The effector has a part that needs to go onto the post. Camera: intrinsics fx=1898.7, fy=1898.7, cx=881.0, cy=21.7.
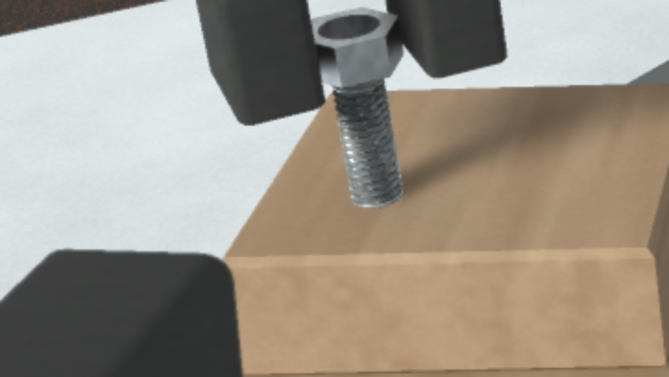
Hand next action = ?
It's lined up and straight, so guide it straight on.

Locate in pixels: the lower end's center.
[355, 68]

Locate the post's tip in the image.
[357, 79]

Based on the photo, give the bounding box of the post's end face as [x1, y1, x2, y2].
[331, 68, 383, 90]

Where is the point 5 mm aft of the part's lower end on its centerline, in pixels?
[349, 27]

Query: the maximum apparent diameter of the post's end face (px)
54

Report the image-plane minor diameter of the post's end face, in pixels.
21

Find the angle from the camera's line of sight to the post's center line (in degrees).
66

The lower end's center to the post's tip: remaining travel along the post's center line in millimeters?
1.3 mm

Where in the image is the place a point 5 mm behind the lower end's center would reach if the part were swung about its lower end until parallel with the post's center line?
[348, 27]

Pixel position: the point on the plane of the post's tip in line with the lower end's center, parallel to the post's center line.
[357, 78]

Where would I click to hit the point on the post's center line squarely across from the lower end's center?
[355, 69]
